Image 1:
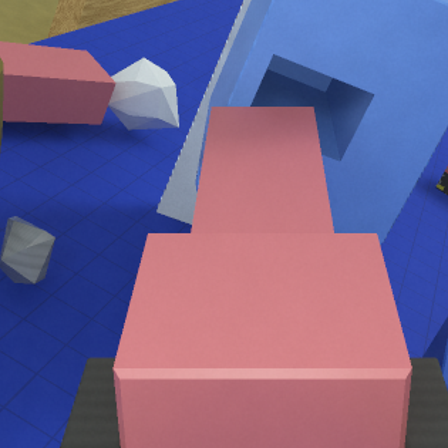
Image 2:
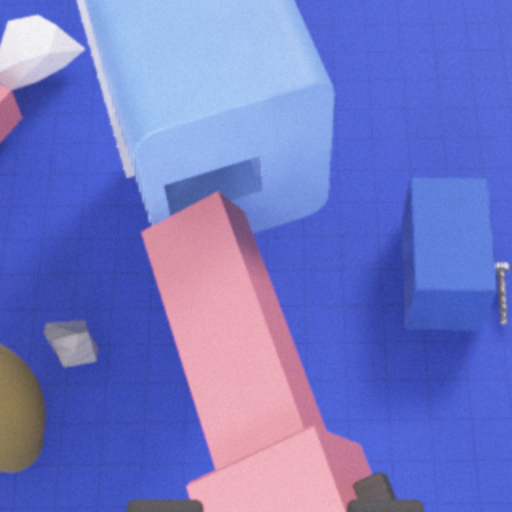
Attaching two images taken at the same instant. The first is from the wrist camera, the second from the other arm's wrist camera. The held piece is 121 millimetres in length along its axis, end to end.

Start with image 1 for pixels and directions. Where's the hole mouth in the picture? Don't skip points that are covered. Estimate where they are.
[307, 109]
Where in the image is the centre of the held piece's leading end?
[262, 139]
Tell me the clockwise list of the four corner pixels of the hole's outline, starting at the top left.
[273, 53], [374, 94], [340, 161], [242, 124]
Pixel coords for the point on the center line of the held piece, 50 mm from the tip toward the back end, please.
[262, 229]
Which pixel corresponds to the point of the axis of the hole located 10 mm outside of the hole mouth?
[309, 123]
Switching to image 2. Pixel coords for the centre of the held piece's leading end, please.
[193, 221]
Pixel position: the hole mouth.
[214, 188]
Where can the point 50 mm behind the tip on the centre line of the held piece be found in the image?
[240, 357]
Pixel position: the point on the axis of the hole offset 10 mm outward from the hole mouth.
[223, 214]
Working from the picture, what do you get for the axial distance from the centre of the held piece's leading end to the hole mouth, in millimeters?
2.8 mm
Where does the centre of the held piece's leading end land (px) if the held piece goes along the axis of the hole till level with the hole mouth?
[191, 214]
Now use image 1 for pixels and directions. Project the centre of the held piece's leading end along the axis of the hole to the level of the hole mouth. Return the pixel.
[262, 135]
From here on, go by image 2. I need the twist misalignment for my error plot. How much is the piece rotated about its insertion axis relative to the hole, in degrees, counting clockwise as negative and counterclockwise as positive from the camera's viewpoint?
23°
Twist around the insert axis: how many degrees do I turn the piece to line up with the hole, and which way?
23°, clockwise
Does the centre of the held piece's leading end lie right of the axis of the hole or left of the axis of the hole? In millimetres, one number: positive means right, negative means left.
-10.0
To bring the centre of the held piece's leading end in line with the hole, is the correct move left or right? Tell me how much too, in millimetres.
right, 10.0 mm
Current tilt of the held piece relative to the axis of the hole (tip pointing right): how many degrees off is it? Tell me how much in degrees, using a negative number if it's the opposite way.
0
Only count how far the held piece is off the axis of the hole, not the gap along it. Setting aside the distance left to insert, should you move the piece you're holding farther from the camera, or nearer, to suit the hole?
Nearer
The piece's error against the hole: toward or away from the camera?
Away
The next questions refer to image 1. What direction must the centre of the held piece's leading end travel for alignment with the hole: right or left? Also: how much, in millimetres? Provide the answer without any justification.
right, 13.8 mm
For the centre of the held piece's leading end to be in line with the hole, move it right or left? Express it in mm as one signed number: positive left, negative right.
-13.8
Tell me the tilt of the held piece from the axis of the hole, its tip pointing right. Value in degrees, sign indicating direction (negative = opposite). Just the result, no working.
0
